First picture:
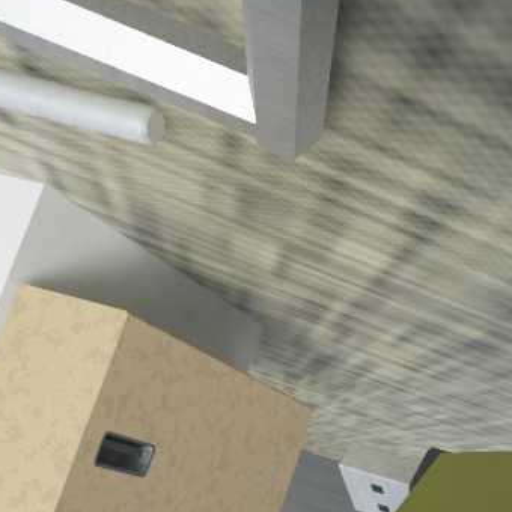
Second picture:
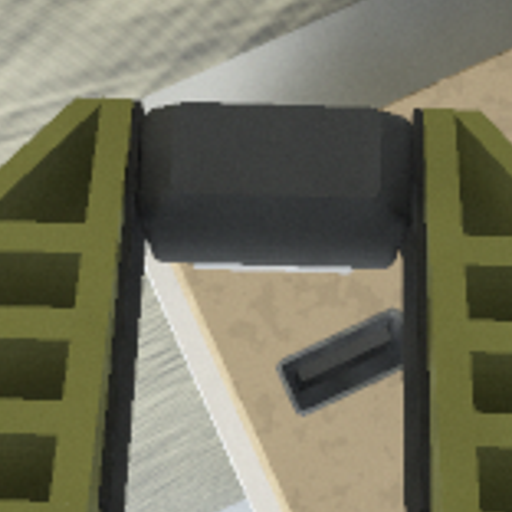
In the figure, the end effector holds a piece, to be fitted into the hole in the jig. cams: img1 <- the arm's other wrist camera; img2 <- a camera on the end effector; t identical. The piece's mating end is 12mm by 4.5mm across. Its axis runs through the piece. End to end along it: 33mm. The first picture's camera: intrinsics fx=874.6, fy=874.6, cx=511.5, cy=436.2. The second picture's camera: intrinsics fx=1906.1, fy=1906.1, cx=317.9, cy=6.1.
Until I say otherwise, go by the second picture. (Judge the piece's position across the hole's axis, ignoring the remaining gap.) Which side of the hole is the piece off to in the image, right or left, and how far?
Left, 7.4 mm
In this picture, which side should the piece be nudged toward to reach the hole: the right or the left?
It should be nudged toward the right.
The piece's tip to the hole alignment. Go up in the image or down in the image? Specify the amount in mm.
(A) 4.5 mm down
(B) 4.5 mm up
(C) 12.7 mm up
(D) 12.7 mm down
A
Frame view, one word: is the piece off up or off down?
up
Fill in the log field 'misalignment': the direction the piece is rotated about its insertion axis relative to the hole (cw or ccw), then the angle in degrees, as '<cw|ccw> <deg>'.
cw 27
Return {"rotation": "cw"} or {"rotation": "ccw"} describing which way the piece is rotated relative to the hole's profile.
{"rotation": "cw"}
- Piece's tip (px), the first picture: (352, 476)
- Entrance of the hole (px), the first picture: (125, 455)
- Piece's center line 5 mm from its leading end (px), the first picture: (383, 485)
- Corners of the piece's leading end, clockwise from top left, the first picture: (351, 440), (367, 486), (354, 510), (336, 464)
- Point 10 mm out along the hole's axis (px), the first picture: (176, 471)
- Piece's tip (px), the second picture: (273, 242)
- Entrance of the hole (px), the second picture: (348, 361)
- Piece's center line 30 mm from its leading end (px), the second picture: (276, 159)
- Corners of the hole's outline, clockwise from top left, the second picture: (279, 365), (395, 311), (417, 357), (301, 412)
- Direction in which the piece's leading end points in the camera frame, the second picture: [-0.03, 0.29, 0.96]
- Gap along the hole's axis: 41.8 mm
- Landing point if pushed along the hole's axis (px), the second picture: (271, 314)
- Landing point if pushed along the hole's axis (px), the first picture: (122, 407)
